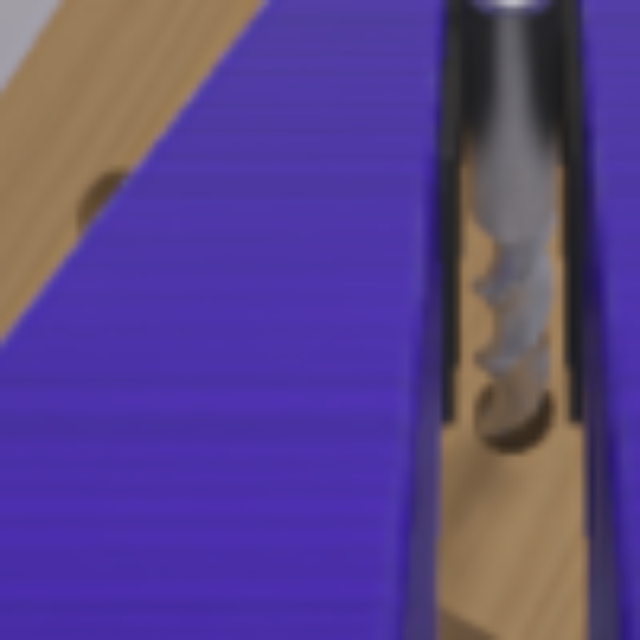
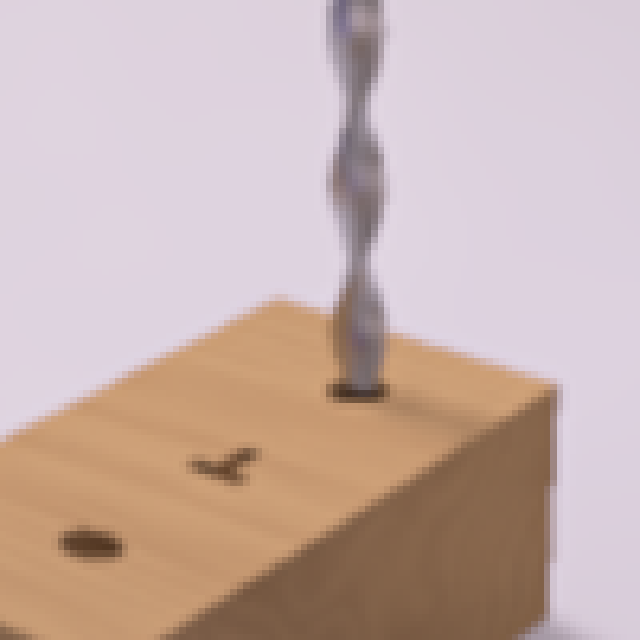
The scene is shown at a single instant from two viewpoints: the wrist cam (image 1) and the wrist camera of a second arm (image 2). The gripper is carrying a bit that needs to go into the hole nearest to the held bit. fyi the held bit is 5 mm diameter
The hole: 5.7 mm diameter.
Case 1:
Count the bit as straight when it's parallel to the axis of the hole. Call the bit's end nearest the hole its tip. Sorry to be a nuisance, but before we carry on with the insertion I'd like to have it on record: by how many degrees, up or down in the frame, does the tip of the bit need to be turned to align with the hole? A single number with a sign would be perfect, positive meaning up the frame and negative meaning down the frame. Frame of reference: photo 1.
+2°
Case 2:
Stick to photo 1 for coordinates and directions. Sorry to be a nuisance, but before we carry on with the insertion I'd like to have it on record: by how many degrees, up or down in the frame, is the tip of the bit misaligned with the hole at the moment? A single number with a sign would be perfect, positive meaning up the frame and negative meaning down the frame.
-2°
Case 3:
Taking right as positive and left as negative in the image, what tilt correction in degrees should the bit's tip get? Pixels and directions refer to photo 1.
12°
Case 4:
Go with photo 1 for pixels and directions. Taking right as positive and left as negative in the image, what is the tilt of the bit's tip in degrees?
-12°
